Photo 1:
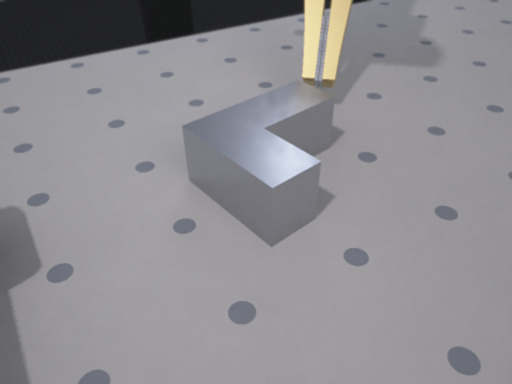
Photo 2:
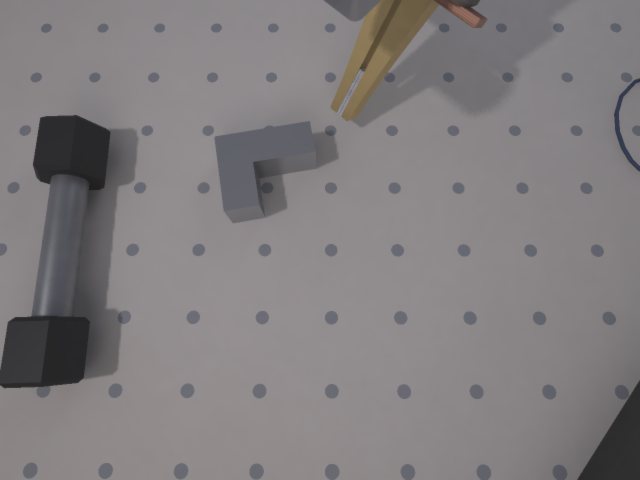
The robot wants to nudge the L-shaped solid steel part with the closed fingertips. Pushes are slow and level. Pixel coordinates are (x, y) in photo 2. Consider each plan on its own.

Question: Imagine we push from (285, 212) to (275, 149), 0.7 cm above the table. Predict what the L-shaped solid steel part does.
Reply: It slides, and turns counterclockwise by about 45° (seen from above).

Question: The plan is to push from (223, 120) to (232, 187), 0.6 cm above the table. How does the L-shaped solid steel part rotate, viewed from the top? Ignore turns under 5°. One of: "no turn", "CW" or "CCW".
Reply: CCW

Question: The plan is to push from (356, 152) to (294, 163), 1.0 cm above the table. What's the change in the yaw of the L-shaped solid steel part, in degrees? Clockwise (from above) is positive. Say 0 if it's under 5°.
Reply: 0
